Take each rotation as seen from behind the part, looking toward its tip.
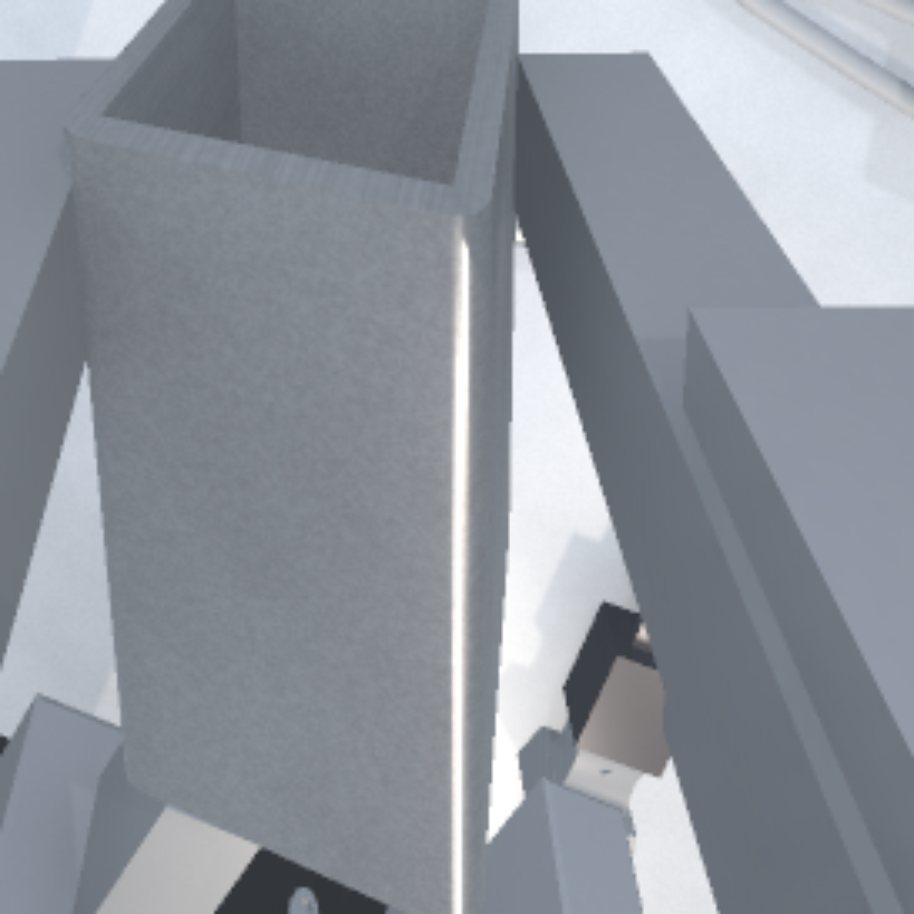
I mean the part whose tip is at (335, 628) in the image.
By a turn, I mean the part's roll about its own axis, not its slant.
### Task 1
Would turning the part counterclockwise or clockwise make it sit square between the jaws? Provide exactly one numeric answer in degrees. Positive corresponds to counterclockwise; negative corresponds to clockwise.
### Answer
+17
